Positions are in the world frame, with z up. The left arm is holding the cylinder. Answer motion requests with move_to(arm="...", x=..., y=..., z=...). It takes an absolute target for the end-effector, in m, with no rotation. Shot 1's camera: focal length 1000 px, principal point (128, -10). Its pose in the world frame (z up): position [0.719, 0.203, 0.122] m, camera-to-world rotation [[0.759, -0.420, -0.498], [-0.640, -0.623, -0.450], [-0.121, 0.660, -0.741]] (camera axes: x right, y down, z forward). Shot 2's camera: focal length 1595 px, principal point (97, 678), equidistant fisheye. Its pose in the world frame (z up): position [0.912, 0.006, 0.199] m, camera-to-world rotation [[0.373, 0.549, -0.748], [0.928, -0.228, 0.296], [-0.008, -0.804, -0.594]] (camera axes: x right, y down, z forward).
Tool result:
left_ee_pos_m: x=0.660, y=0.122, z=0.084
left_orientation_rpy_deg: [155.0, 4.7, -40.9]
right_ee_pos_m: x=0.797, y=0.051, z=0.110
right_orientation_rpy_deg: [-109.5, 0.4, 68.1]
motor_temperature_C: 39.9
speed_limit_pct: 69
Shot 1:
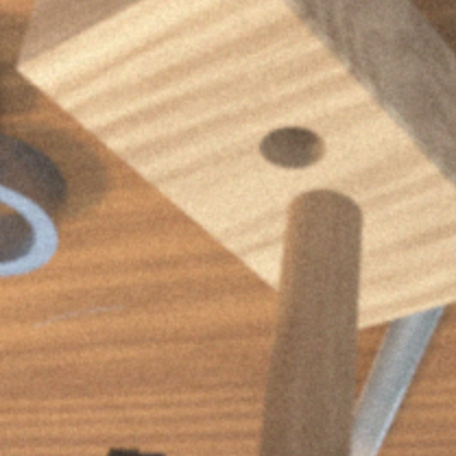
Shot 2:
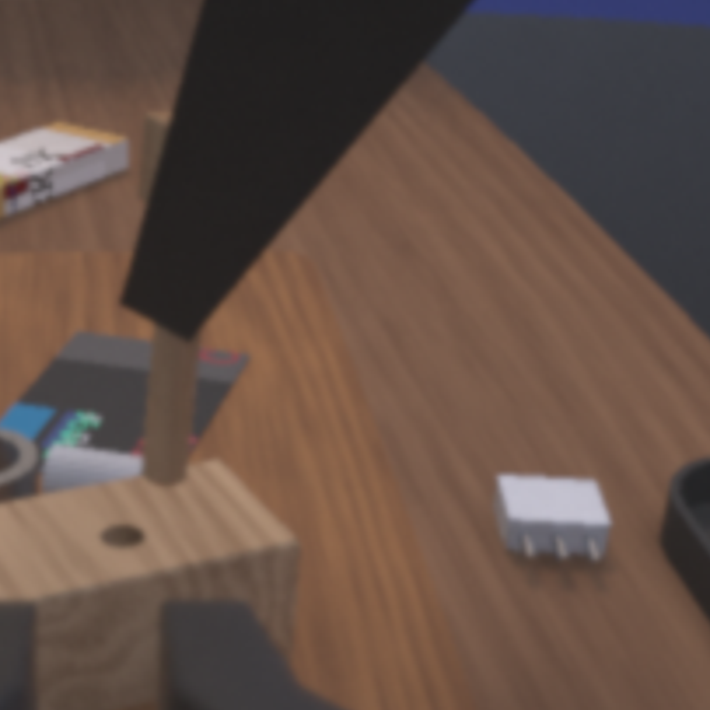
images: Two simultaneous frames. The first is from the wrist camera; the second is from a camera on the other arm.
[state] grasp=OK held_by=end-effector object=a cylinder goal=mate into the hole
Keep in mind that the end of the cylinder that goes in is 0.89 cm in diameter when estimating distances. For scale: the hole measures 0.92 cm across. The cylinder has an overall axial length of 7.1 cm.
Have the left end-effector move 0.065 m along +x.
move_to(arm="left", x=0.725, y=0.122, z=0.084)
